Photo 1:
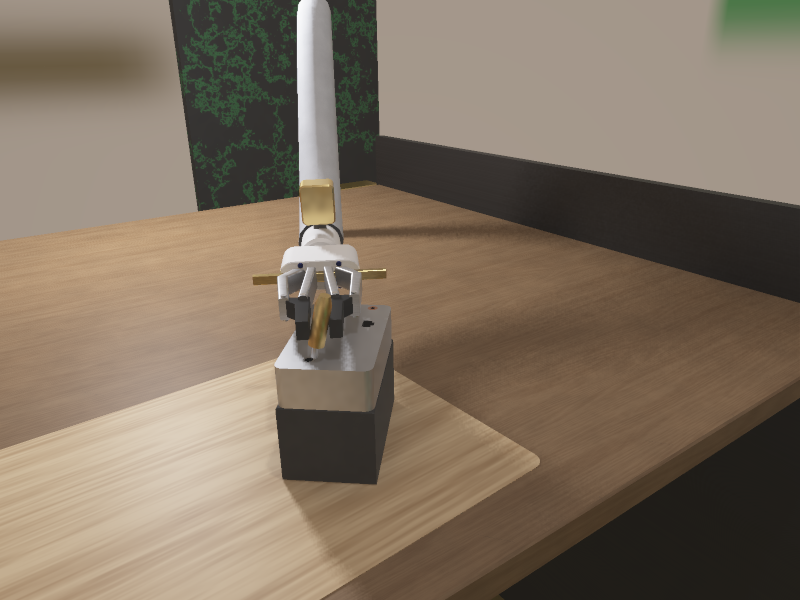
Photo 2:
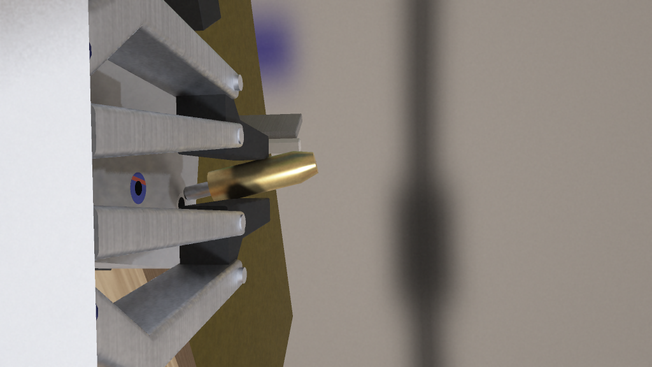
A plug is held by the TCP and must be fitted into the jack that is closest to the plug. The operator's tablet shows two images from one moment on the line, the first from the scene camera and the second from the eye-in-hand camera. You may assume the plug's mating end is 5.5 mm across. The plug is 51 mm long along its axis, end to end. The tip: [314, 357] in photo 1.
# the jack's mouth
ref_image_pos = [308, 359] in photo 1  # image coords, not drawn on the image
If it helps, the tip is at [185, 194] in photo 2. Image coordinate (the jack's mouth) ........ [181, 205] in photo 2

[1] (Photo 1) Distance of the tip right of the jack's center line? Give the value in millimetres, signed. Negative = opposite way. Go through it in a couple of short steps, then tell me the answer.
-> Tip at [314, 357], jack at [308, 359]
Gap along the axis ≈ 1.6 mm
Pushed straight in, it lands at [314, 359]
Its miss has a component of 5.5 px right
Scale that way ≈ 1.38 px/mm
Offset = 5.5 / 1.38 = 4.0 mm
Answer: +4.0
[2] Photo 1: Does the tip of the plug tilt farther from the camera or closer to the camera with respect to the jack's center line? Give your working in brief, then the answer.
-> If it were straight, the plug would be seen about 63° from end-on
It's seen about 60° from end-on
Its tail end leans 63 - 60 = 3° closer to the camera, so its tip points farther from the camera
Answer: Farther
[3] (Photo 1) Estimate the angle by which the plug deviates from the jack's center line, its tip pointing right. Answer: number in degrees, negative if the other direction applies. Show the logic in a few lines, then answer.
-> Tip at [314, 357]
50 mm back along its center line: [325, 296]
If it were straight, that would be at [309, 293]
The difference has a component of 15.4 px right
At about 1.44 px/mm, that's 15.4 / 1.44 = 10.7 mm
Its tail end leans asin(10.7 / 50) = 12° that way, so its tip points left
Answer: -12
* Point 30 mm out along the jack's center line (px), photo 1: [305, 322]
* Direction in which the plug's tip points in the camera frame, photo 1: [-0.21, 0.90, 0.39]
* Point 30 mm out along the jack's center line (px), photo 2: [259, 203]
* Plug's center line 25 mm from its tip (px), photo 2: [249, 178]
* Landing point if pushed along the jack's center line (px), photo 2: [181, 194]
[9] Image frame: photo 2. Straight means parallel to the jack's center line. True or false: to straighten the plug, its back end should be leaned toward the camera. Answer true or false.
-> true
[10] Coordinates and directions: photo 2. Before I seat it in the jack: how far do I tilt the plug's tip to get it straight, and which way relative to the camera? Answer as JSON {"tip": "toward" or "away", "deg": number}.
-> {"tip": "away", "deg": 3}
